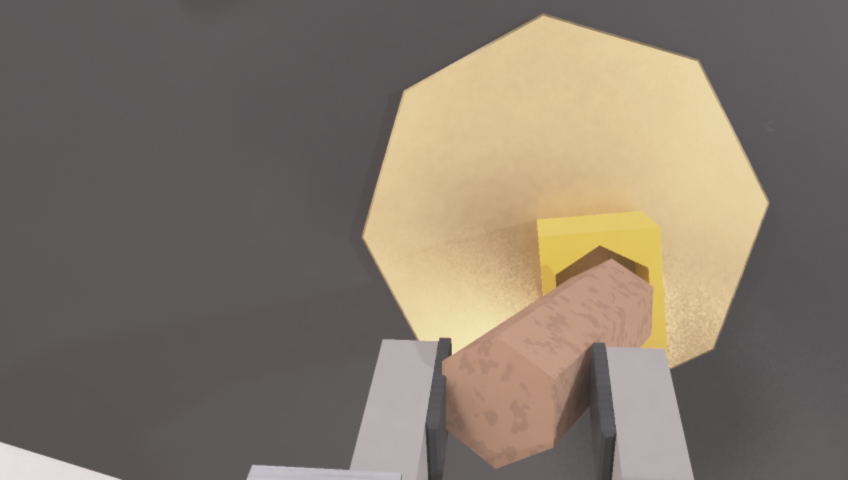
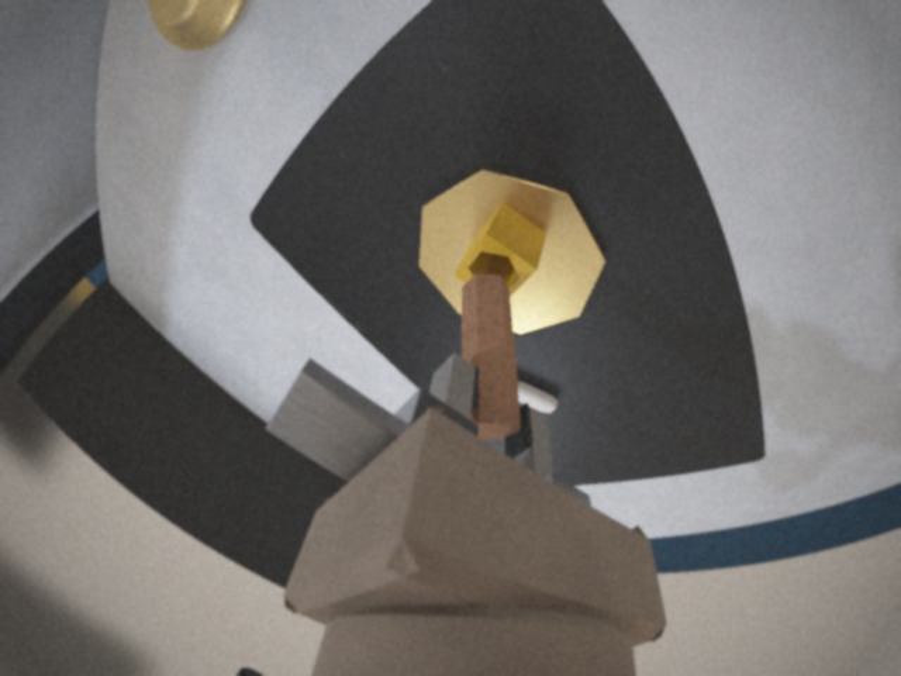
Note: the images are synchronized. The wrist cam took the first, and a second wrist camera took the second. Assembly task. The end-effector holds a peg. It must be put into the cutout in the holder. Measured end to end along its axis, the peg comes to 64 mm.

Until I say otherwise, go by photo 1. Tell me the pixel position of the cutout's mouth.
(603, 297)
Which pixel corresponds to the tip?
(610, 306)
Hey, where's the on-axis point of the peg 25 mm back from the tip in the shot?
(574, 336)
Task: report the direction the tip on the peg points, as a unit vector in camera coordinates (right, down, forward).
[0.46, -0.16, 0.87]
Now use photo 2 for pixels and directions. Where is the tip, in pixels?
(485, 288)
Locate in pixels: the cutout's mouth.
(493, 272)
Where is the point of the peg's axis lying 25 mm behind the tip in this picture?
(488, 337)
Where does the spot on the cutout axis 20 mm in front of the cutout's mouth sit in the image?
(481, 300)
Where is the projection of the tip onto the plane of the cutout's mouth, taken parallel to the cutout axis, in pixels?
(492, 272)
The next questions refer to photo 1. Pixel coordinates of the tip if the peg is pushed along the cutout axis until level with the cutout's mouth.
(605, 294)
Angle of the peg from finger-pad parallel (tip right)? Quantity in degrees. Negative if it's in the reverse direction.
+21
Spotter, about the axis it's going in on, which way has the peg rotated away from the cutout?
Clockwise
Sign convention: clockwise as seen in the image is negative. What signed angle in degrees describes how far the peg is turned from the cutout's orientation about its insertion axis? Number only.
-6
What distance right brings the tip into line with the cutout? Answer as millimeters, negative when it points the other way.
0
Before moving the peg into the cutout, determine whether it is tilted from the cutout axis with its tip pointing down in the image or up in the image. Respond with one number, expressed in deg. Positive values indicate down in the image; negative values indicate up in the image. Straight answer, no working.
-2
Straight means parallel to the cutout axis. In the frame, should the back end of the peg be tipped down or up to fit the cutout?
up
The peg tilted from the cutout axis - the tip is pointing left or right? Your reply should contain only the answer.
right
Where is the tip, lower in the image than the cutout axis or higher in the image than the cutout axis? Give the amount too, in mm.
1 mm higher
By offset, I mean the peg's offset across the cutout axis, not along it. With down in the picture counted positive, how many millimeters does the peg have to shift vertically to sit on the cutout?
1 mm
